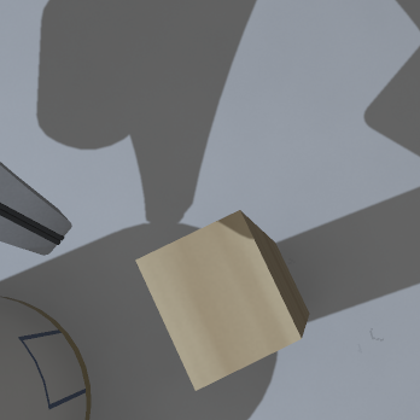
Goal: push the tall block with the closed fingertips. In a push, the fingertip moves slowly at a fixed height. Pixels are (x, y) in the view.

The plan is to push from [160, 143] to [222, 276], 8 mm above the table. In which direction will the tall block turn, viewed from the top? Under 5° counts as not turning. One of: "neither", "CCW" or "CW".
CCW

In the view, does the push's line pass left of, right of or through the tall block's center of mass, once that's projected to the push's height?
Left of it

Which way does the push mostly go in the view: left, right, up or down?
down
